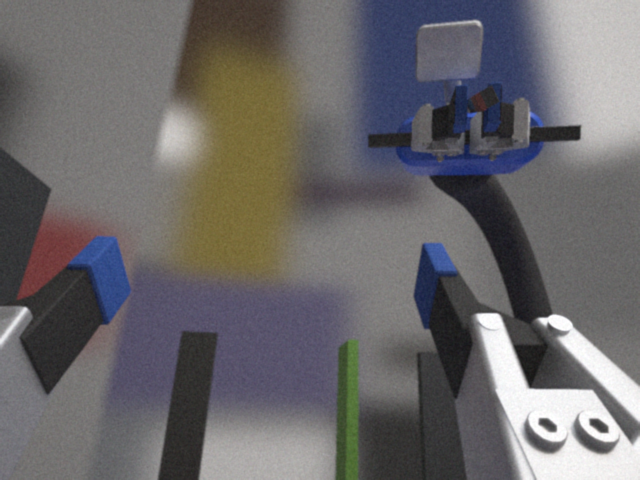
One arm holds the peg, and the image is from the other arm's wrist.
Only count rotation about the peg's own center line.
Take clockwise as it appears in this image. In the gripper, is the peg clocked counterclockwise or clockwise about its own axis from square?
counterclockwise
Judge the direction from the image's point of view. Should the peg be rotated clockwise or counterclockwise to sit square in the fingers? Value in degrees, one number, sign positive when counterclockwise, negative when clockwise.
-27
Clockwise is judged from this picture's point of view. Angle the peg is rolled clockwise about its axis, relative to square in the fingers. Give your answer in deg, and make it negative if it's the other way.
-27
